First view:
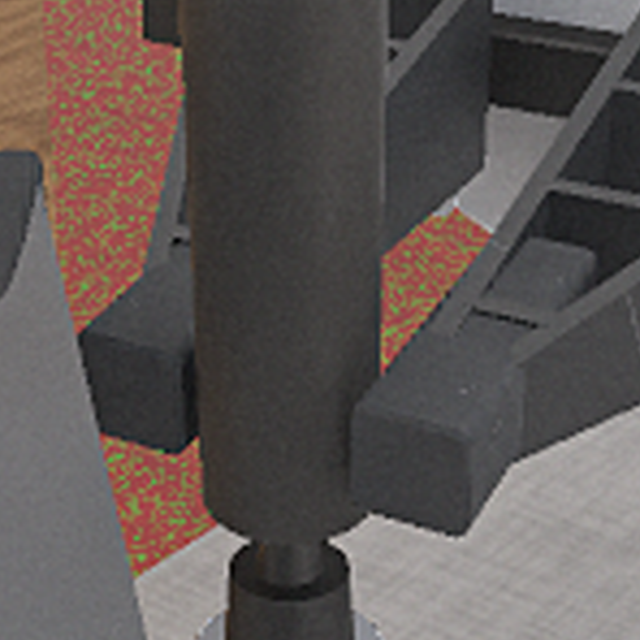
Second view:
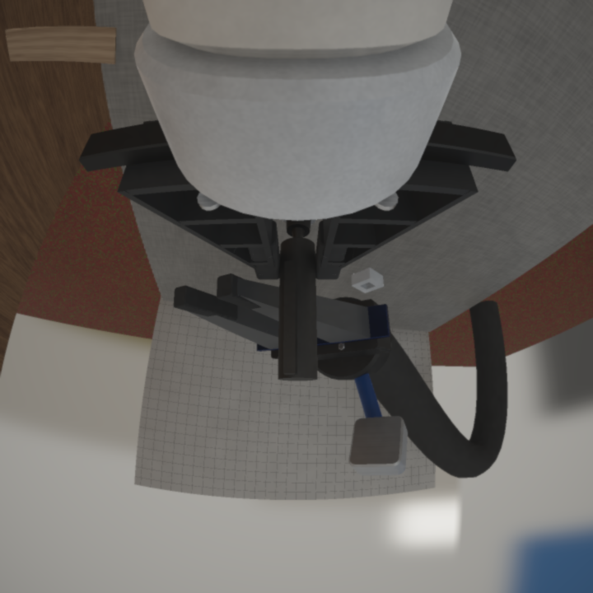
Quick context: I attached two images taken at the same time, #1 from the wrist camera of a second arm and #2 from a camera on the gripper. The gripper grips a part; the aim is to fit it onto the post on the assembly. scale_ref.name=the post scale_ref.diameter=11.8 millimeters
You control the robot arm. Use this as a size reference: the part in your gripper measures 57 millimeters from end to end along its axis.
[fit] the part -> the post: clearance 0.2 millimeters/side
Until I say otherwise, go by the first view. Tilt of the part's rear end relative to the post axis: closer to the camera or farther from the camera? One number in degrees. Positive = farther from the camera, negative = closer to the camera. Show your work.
If it were straight, the part would be seen about 59° from end-on
It's seen about 53° from end-on
Its rear end leans 59 - 53 = 6° closer to the camera, so its leading end points farther from the camera
So: -6
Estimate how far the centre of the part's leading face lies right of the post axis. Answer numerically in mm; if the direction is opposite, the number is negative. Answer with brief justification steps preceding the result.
Leading end at [289, 491], post at [288, 511]
Gap along the axis ≈ 2.0 mm
Pushed straight on, it lands at [289, 511]
Its miss has a component of 1.0 px right
Scale that way ≈ 11.6 px/mm
Offset = 1.0 / 11.6 = 0.1 mm
So: 0.1
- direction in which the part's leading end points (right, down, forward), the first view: [0.02, 0.86, 0.51]
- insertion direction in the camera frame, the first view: [0.01, 0.91, 0.42]
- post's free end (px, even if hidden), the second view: [297, 241]
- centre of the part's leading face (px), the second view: [297, 245]
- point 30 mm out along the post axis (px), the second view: [294, 304]
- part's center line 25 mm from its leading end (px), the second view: [297, 299]
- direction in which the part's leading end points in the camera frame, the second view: [0.00, -0.94, 0.35]
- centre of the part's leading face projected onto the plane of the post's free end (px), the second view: [297, 241]
